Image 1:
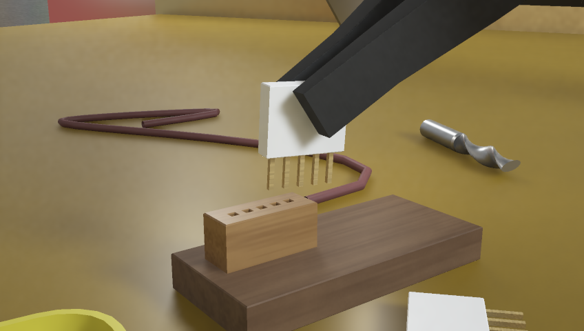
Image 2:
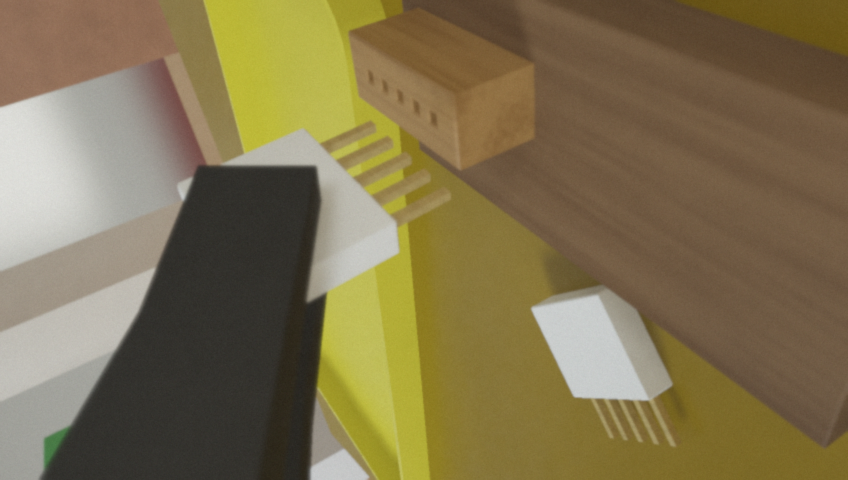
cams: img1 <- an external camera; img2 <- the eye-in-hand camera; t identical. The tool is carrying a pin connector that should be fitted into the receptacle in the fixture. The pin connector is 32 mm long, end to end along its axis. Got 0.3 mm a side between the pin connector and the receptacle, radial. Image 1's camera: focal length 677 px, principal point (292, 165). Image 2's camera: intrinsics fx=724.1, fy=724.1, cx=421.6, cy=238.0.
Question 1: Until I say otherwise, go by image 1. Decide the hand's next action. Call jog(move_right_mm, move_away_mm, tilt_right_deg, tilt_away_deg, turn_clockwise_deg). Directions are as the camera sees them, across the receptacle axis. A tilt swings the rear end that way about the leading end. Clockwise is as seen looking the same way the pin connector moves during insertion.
jog(-11.8, -3.3, -3, 1, -9)
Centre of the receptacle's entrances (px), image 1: (261, 207)
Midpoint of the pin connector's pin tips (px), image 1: (299, 185)
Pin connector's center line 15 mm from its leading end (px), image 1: (302, 138)
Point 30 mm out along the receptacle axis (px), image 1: (260, 110)
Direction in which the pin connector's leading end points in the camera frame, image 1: [-0.05, 0.95, 0.29]
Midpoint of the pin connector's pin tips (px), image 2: (408, 157)
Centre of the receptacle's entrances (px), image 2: (399, 96)
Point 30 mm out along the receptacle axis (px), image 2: (229, 161)
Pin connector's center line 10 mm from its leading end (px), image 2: (353, 184)
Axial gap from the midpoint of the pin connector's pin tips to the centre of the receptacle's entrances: 5.7 mm
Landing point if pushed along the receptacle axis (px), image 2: (439, 145)
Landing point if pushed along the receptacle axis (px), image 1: (299, 203)
